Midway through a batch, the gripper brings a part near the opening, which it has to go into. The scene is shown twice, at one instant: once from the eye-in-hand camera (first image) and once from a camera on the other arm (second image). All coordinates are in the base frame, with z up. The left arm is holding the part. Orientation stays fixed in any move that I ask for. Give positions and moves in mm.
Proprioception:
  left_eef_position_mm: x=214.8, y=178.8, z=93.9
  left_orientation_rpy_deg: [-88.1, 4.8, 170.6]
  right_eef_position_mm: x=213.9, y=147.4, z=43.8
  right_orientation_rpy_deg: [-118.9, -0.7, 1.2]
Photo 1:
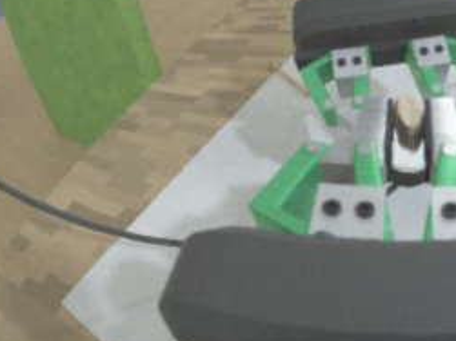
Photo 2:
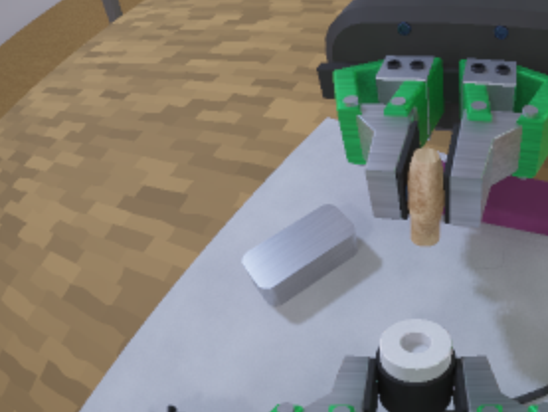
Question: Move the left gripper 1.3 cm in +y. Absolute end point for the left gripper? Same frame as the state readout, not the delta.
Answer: x=214.8, y=191.8, z=93.9
